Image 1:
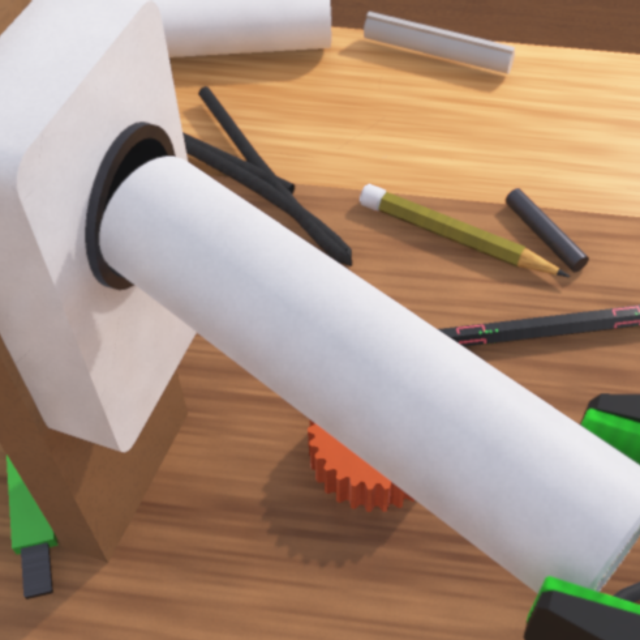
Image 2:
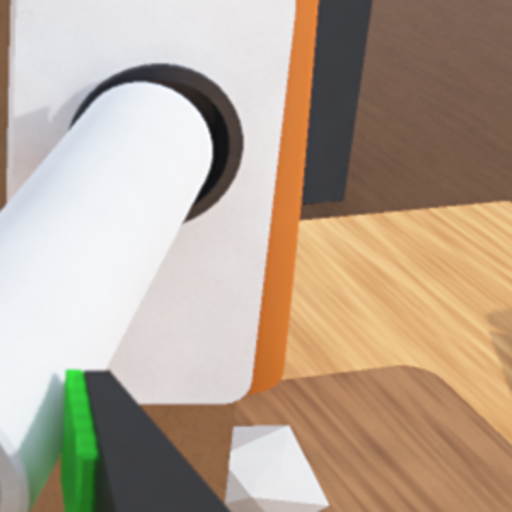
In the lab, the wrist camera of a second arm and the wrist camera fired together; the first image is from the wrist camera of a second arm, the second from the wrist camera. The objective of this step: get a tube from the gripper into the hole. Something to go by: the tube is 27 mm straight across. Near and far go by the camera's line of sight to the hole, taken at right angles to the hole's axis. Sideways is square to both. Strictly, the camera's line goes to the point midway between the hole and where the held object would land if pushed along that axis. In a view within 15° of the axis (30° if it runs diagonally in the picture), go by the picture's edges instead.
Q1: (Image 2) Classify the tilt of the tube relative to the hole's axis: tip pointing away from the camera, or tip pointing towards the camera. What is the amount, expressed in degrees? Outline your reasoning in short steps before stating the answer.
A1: Tip at [143, 147]
50 mm back along its center line: [72, 252]
If it were straight, that would be at [187, 263]
The difference has a component of 39.9 px towards the camera
At about 5.4 px/mm, that's 39.9 / 5.4 = 7.4 mm
Its tail end leans asin(7.4 / 50) = 9° that way, so its tip points away from the camera
So: Away, 9°

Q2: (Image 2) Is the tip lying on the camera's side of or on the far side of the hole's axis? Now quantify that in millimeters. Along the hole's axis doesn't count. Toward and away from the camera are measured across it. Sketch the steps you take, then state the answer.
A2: Image 2: tip at [143, 147], hole at [155, 150]
Image 1: tip at [151, 216], hole at [138, 208]
Let g be the gap along the axis, d the offset away from image 2's camera, and s the offset to the right in image 2
s ≈ -1.9 mm
In image 2 it looks -1.4 mm out along the axis: 0.41 g + 0.91 d + 0.01 s = -1.4
In image 1 it looks 2.8 mm out along the axis: 0.9 g + 0.41 d + 0.12 s = 2.8
Solving: g = 5.1 mm, d = -3.8 mm
So: Camera's side, 3.8 mm

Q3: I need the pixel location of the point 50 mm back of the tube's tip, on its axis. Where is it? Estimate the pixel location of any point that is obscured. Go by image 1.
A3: [329, 343]

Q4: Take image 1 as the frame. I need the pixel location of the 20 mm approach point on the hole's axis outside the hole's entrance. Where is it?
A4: [224, 232]

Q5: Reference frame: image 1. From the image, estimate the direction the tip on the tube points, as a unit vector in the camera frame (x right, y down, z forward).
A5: [-0.75, -0.55, 0.37]

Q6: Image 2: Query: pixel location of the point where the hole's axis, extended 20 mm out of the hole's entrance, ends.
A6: [171, 190]

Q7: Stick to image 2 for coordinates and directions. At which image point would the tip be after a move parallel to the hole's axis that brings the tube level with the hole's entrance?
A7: [140, 137]

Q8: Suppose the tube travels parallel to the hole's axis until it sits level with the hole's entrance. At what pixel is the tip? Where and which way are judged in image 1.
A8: [129, 210]
